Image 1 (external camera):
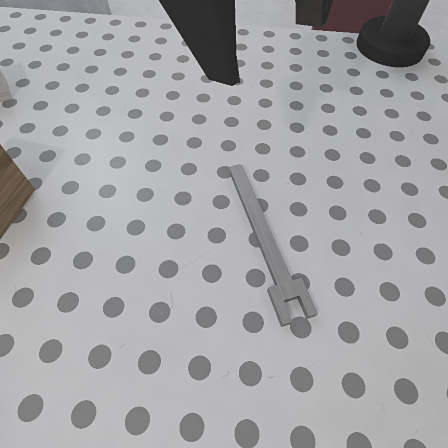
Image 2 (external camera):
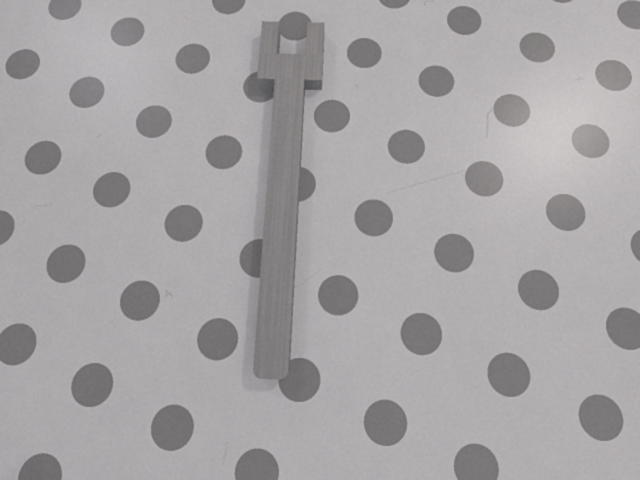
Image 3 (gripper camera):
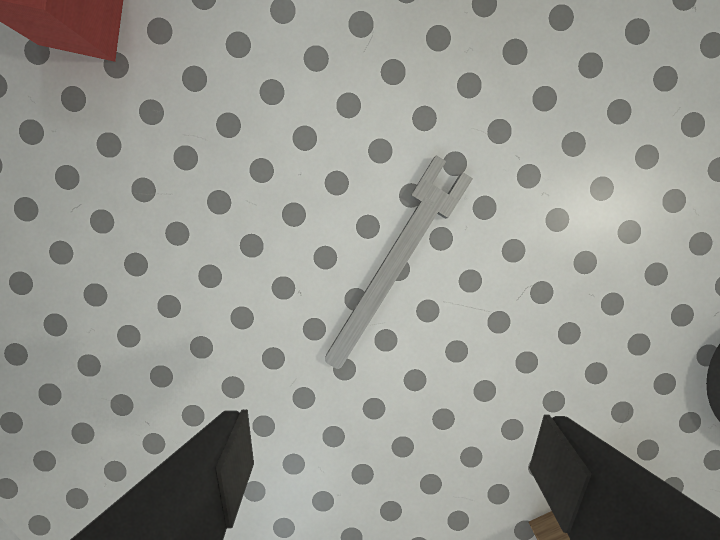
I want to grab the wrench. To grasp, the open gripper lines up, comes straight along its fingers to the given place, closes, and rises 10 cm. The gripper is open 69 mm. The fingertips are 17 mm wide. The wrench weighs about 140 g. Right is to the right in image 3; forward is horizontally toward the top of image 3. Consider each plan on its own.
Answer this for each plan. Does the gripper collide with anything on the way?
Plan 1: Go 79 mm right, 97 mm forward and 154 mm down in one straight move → Yes
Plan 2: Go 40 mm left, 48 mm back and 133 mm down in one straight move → No
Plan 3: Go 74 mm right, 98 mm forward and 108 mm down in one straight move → No
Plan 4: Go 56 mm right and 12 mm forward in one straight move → No
